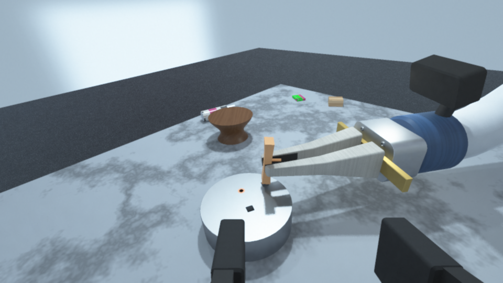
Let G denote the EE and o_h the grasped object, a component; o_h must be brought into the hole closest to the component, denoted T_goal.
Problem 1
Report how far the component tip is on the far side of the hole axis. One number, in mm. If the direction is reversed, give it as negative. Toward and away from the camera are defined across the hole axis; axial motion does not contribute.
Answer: -1.2
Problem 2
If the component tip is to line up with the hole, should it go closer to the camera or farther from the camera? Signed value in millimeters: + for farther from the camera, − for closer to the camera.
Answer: 1.2
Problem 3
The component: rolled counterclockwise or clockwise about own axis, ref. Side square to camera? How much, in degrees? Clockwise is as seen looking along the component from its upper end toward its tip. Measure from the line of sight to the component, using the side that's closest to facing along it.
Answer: Hard to tell from this view: somewhere between 39° clockwise and 20° counterclockwise. I'd look again from closer, or from another side.
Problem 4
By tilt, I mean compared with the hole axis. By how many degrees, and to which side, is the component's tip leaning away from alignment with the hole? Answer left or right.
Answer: 5 degrees, left
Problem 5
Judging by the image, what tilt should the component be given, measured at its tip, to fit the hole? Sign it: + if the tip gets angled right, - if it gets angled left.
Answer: 5°
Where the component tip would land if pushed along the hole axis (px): (265, 184)
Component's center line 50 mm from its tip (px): (268, 146)
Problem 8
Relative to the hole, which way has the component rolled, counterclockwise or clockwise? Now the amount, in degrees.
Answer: Can't tell exactly from this view: somewhere between 61° clockwise and 2° clockwise. A closer look or another angle would help.
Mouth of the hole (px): (264, 183)
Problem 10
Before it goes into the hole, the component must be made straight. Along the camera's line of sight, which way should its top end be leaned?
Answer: Away from the camera
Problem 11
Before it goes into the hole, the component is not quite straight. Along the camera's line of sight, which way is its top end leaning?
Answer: Toward the camera
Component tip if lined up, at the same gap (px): (264, 183)
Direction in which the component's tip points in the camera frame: [-0.02, 0.82, 0.58]
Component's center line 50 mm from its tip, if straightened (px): (263, 144)
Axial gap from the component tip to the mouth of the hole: 1.1 mm
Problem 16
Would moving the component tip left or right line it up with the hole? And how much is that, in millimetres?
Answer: Left, 0.6 mm
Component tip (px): (265, 183)
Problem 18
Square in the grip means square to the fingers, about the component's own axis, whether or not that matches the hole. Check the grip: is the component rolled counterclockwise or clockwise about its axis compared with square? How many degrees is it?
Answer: Hard to tell from this view: somewhere between 34° clockwise and 25° counterclockwise. A closer look or another angle would help.
